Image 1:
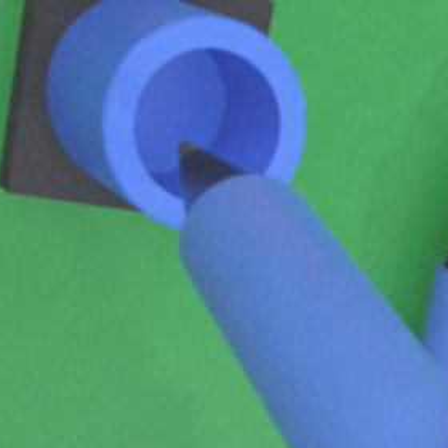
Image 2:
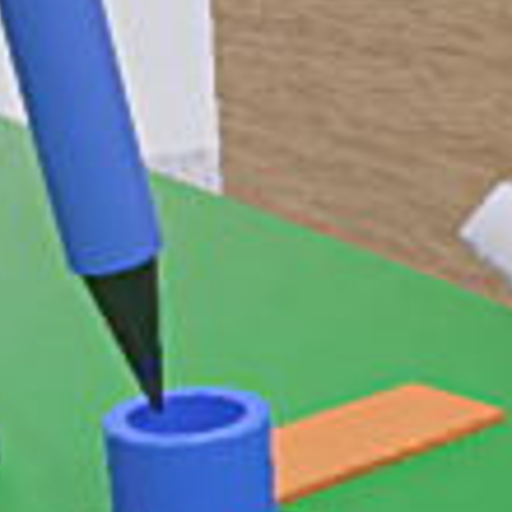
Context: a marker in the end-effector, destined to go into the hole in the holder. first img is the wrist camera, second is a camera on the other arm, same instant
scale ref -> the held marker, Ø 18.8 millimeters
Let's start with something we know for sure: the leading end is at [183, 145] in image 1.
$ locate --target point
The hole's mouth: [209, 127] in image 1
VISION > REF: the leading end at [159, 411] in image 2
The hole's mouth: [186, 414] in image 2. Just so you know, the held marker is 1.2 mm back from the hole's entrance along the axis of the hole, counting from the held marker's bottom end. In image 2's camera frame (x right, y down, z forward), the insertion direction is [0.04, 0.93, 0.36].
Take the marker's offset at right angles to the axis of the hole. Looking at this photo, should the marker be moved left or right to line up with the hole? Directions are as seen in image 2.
It should be moved right.
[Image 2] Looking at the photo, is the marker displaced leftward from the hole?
Yes
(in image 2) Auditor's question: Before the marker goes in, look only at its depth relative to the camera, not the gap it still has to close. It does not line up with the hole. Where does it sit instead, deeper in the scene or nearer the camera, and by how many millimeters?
Nearer the camera, 0.6 mm
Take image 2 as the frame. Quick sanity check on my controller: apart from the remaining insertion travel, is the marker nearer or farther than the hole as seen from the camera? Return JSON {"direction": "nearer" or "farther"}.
{"direction": "nearer"}
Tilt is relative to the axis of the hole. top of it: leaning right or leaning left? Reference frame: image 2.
left
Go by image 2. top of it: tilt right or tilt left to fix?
right
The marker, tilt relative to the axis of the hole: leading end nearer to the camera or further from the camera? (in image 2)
Further
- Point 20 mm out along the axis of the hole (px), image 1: [263, 154]
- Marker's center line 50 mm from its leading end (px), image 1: [285, 293]
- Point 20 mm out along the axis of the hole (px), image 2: [178, 316]
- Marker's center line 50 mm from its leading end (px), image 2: [94, 175]
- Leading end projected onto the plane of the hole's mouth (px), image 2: [159, 417]
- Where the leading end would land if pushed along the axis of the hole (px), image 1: [180, 144]
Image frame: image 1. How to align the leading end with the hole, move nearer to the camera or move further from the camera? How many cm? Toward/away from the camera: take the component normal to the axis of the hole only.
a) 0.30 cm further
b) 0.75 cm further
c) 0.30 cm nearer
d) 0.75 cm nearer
a
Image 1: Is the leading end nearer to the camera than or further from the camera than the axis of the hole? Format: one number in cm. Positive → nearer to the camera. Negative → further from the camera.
0.30
